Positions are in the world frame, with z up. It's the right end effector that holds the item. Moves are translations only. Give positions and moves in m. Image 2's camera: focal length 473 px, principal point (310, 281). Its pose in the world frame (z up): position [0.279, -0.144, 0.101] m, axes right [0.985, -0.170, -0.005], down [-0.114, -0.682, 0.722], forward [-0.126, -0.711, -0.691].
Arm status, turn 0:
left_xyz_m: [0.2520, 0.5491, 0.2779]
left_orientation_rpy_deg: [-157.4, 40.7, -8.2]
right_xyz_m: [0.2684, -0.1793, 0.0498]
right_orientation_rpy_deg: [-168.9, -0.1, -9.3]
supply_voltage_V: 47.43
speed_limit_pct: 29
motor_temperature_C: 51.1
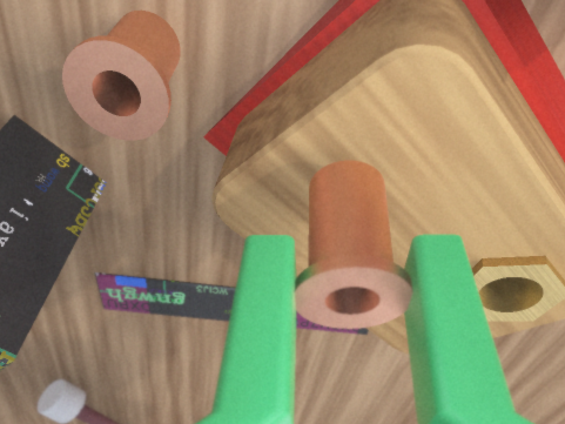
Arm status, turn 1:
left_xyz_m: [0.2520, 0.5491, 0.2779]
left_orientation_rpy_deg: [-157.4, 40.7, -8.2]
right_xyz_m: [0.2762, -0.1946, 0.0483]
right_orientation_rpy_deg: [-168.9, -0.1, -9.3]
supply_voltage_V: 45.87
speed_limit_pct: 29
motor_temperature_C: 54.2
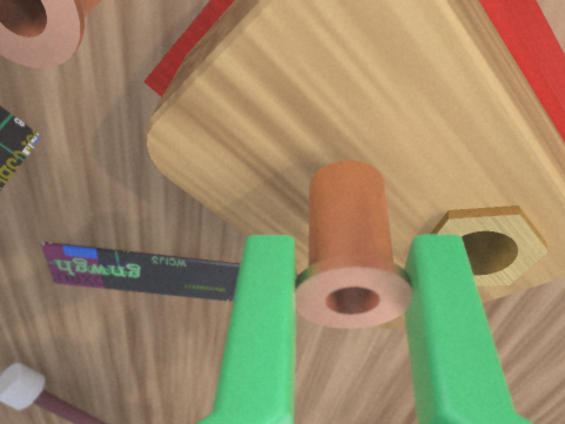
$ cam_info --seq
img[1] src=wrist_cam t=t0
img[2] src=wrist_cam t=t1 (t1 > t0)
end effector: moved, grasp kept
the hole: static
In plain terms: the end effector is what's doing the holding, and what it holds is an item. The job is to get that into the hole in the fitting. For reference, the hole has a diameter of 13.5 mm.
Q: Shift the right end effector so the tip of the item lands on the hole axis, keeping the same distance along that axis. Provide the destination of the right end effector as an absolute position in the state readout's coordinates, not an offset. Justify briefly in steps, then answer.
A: Now at [0.2762, -0.1946, 0.0483]
Move by [0.0241, -0.0209, 0.0016]
x: 0.2762 + 0.0241 = 0.3003
y: -0.1946 - 0.0209 = -0.2155
z: 0.0483 + 0.0016 = 0.0499
So: [0.3003, -0.2155, 0.0499]
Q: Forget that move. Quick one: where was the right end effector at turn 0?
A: [0.2684, -0.1793, 0.0498]
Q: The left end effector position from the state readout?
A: [0.2520, 0.5491, 0.2779]
